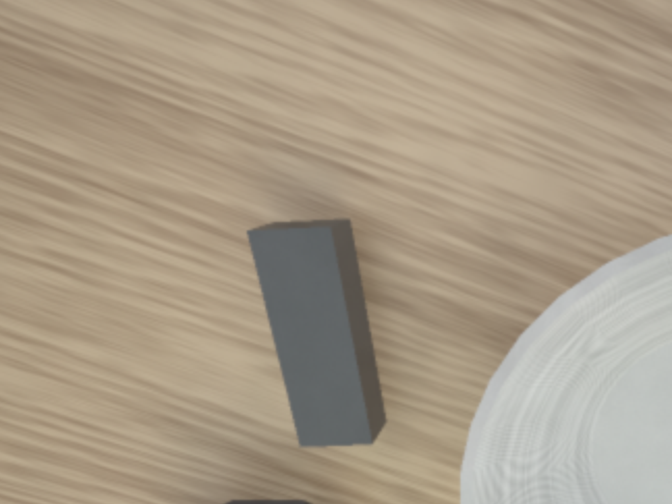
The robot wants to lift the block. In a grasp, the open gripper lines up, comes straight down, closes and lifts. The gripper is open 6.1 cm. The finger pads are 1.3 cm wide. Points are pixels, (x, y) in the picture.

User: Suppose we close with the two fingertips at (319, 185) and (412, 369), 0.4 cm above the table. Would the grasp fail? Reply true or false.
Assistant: true
